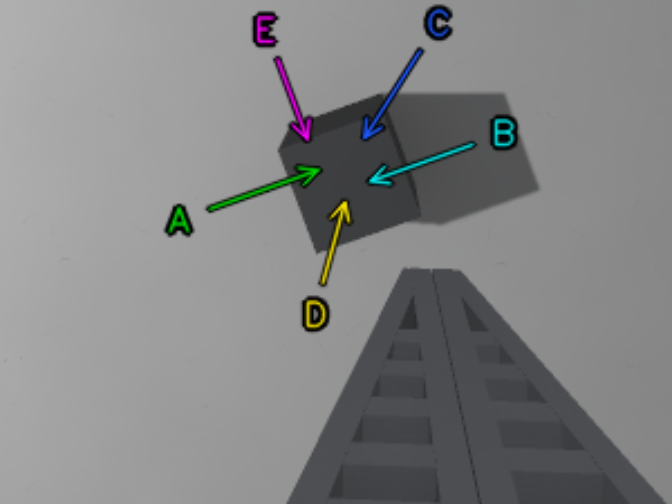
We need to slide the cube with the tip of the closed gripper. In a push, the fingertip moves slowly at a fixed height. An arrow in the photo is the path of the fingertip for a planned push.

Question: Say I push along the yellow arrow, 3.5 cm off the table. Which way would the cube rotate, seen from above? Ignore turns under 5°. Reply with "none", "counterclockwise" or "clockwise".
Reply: clockwise
